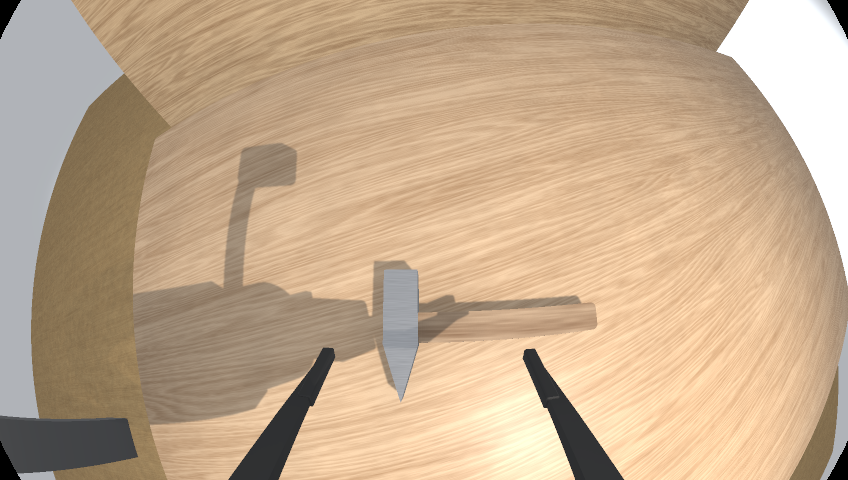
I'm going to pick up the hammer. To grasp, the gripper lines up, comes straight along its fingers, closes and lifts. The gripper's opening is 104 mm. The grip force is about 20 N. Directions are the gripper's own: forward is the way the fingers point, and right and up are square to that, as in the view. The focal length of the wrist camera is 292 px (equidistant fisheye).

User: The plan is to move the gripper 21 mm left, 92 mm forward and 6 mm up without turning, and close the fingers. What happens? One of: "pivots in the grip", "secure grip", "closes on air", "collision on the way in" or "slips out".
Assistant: secure grip

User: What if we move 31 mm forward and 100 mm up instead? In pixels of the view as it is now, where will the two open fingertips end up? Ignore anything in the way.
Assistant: (335, 163) and (524, 163)

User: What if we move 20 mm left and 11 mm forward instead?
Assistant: (309, 339) and (485, 344)

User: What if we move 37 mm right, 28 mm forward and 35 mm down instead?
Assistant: (406, 372) and (552, 365)

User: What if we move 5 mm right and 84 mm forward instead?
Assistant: (370, 291) and (499, 291)

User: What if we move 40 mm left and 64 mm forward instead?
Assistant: (310, 299) and (445, 303)

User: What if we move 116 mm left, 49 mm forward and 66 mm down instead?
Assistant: (244, 364) and (350, 380)

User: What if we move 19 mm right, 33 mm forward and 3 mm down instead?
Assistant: (378, 329) and (536, 327)
